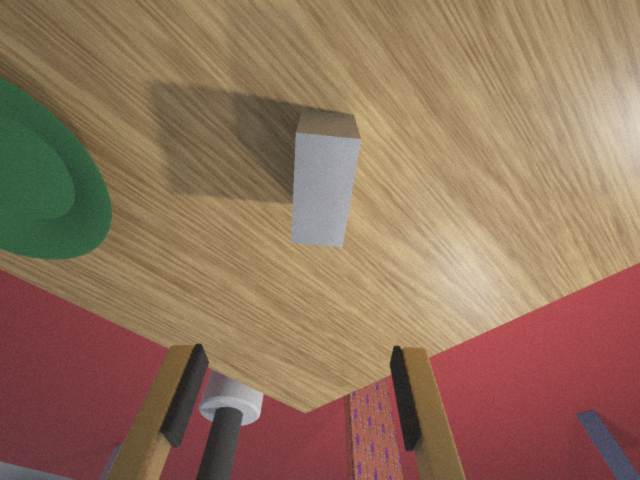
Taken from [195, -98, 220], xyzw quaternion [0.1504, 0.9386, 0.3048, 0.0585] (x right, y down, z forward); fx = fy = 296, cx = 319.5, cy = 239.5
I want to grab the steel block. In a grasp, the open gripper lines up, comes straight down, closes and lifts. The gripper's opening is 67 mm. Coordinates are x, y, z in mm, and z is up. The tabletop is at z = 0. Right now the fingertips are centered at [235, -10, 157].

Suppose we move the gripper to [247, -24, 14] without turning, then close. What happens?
A finger hits the steel block on the way in.

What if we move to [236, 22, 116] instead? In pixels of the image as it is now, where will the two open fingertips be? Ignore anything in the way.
[260, 316] and [386, 317]

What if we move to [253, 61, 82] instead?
[270, 316] and [364, 317]

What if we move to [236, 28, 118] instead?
[264, 326] and [387, 327]
